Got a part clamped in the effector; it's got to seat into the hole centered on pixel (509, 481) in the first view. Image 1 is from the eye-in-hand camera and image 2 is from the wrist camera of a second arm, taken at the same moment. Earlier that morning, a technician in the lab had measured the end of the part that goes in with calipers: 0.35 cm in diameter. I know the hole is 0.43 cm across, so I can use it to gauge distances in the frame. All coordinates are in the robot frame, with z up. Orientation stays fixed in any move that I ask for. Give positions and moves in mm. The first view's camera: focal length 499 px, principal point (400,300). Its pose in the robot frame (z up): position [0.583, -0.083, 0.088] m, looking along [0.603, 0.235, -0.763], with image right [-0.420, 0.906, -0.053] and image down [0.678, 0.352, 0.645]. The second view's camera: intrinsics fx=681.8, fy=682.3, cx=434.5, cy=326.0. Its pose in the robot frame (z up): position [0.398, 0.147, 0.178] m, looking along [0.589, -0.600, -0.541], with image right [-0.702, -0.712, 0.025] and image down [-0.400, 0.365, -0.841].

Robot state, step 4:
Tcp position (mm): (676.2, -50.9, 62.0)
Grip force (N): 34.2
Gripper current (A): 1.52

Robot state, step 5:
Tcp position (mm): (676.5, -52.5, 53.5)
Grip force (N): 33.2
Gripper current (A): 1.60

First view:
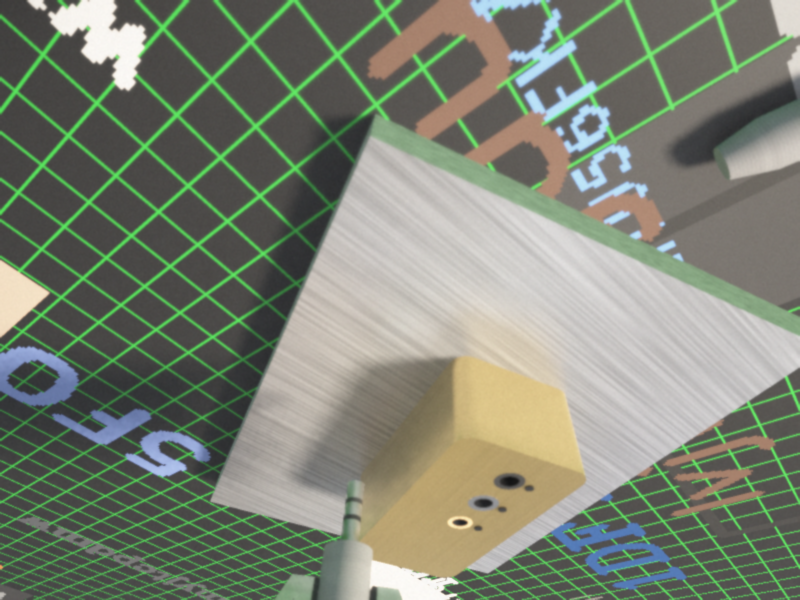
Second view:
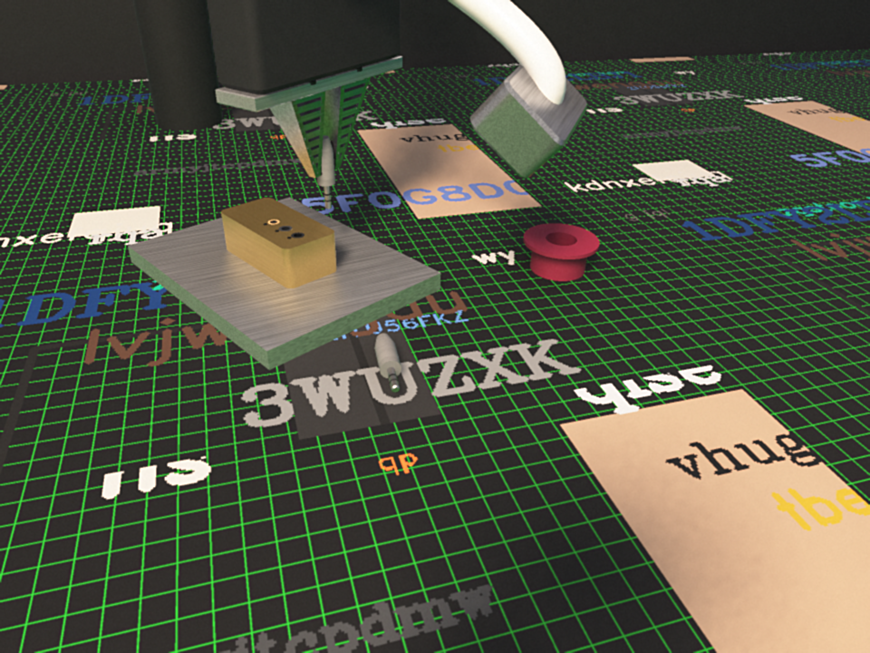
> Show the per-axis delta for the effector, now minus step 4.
(0.3, -1.6, -8.5)

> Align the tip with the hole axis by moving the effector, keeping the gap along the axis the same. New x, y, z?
(662.9, -23.2, 53.5)
